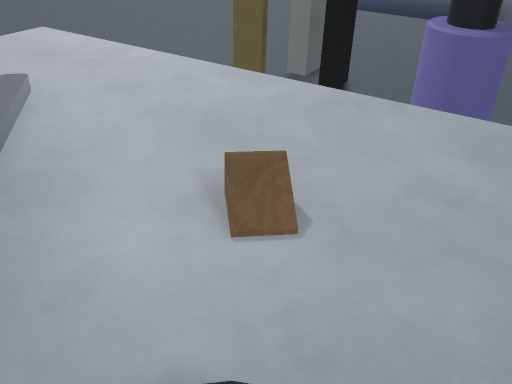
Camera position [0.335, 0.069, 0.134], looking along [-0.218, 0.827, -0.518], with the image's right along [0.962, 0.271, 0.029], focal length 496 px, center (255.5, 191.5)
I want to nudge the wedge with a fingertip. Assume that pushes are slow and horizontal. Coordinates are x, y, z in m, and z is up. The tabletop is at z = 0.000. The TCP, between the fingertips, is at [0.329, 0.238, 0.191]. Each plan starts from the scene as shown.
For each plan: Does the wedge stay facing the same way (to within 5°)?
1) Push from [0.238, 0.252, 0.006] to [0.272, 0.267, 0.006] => Yes.
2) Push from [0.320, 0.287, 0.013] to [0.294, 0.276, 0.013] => Yes.
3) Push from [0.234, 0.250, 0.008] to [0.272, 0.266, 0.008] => Yes.
